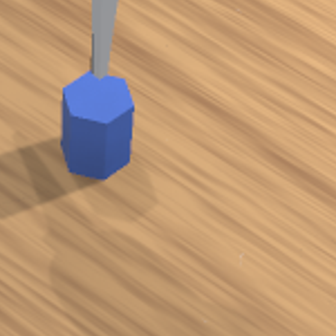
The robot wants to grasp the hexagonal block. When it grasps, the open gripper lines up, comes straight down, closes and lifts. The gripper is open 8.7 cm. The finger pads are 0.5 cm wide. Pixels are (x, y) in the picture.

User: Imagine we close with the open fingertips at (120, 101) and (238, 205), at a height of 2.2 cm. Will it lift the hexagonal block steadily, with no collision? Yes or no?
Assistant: No
